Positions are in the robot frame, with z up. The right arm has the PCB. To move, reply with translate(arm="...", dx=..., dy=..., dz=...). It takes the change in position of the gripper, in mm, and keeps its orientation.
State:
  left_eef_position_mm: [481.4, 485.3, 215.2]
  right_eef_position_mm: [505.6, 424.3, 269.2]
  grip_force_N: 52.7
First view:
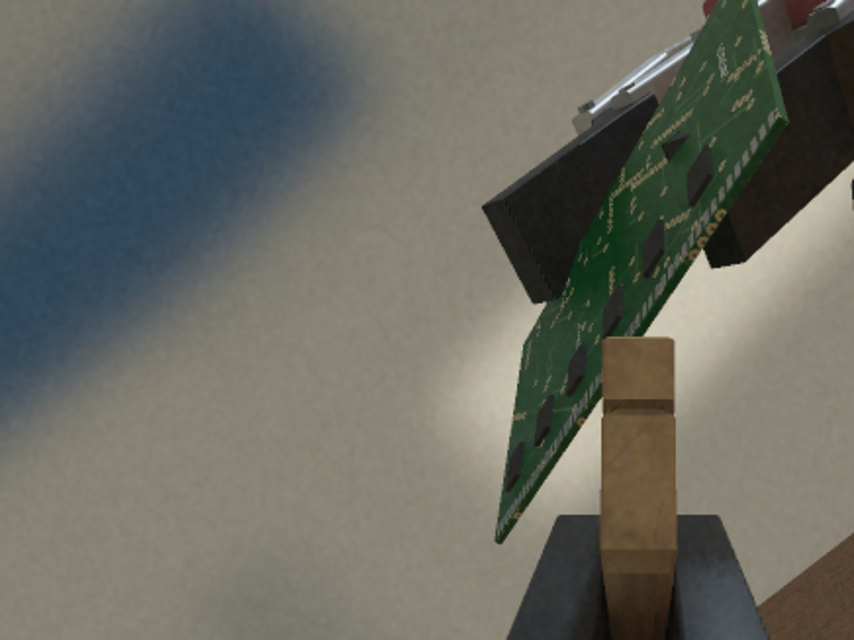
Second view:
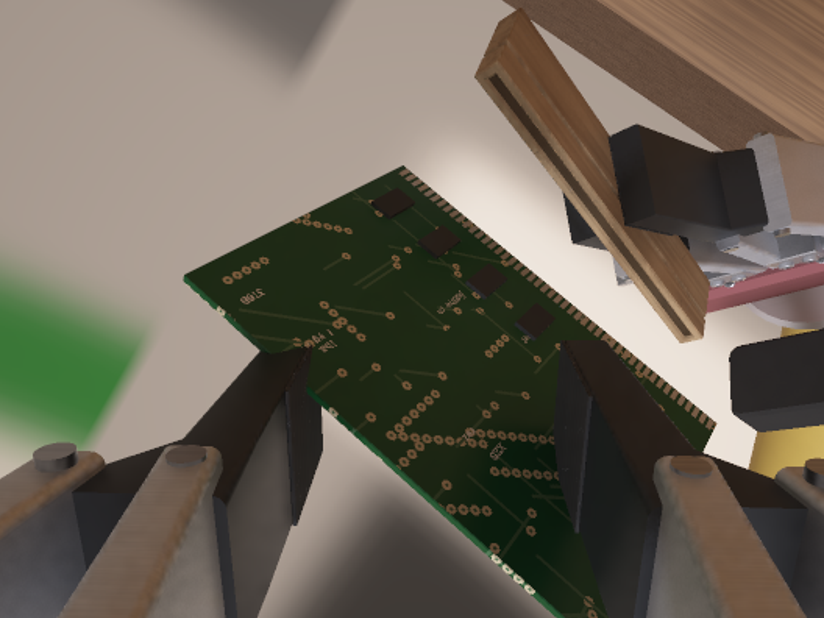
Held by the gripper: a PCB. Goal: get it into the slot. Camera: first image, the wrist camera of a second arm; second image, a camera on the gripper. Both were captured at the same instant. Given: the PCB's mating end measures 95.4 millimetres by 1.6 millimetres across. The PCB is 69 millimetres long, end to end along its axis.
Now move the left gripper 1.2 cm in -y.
translate(arm="left", dx=0.0, dy=-12.0, dz=0.0)
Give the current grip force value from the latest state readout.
52.7 N
